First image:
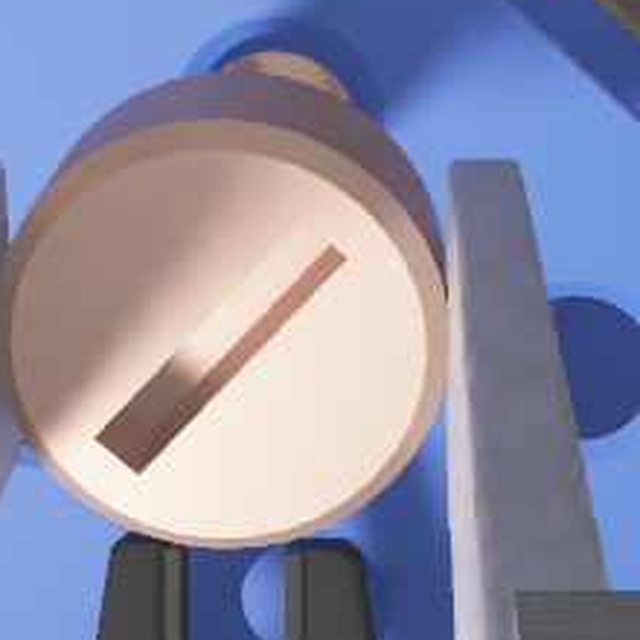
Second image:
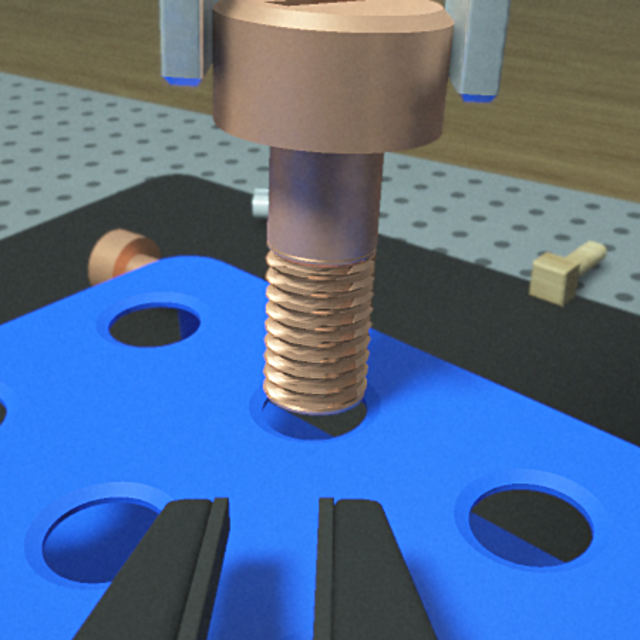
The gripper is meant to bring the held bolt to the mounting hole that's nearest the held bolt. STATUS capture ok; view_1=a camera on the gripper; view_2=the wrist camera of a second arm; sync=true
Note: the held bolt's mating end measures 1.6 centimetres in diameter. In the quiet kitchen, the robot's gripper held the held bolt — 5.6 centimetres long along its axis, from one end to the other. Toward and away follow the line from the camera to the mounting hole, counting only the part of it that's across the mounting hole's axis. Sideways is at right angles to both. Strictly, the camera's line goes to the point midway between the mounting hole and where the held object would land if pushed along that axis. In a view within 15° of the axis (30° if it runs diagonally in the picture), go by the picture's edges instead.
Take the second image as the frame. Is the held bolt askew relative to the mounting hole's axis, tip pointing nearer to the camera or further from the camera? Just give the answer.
nearer

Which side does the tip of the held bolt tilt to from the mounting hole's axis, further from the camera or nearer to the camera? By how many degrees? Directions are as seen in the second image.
nearer, 5°

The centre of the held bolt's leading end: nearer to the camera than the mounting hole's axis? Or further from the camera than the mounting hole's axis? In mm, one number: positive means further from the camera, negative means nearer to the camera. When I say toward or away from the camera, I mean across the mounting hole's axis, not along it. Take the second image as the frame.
-0.2
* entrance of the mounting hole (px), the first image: [280, 118]
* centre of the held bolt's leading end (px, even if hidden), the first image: [277, 128]
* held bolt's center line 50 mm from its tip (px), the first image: [227, 316]
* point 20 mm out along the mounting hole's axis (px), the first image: [251, 197]
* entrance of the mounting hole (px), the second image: [314, 403]
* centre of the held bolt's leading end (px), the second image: [314, 391]
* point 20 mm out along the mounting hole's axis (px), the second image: [312, 288]
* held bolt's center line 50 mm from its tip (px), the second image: [332, 51]
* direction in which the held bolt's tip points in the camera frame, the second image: [-0.06, 0.88, 0.47]
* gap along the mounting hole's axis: 2.3 mm
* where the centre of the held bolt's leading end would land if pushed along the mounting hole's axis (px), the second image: [314, 404]
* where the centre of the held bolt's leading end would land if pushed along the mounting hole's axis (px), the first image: [280, 120]

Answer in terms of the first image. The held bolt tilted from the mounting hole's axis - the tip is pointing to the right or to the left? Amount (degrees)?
left, 1°

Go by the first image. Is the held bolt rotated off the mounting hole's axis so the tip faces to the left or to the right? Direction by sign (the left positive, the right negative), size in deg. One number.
1
